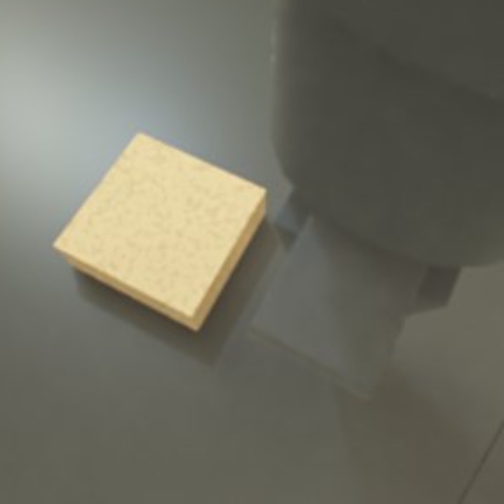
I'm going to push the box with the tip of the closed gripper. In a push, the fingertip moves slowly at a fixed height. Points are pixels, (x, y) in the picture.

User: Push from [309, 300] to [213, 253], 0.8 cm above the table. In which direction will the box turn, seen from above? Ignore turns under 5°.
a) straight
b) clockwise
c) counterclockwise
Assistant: a
